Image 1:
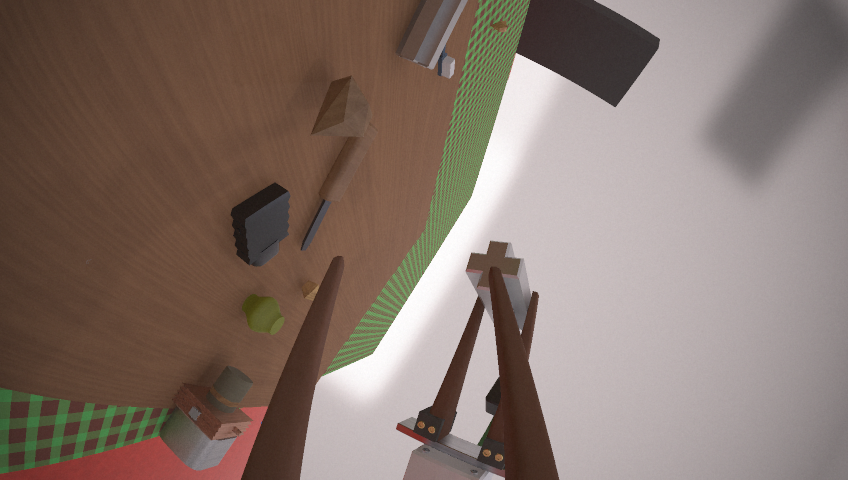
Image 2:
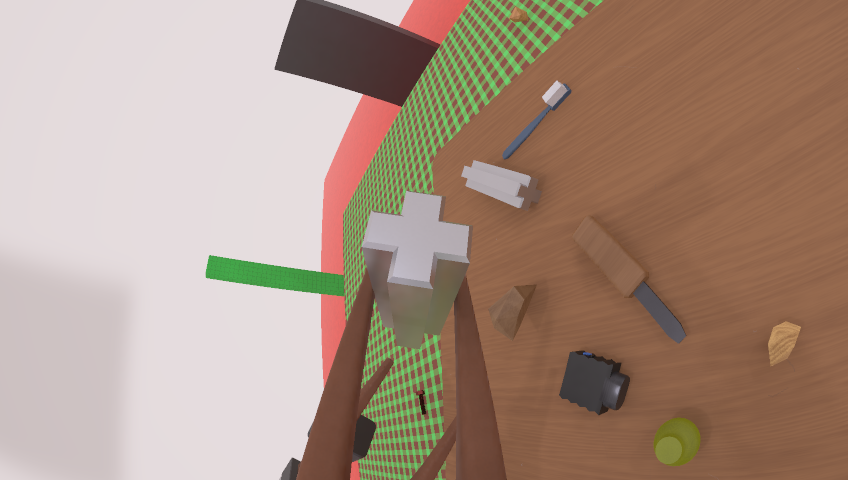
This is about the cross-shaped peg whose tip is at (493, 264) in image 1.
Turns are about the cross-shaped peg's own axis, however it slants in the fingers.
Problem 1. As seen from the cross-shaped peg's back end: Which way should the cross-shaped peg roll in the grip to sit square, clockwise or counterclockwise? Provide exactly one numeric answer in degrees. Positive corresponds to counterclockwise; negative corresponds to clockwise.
5.2

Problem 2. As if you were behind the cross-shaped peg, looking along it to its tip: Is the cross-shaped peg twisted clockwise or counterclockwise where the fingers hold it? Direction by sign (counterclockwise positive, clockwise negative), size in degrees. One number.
-5.2

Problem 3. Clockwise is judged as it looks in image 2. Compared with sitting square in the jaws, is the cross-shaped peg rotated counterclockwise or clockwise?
Clockwise
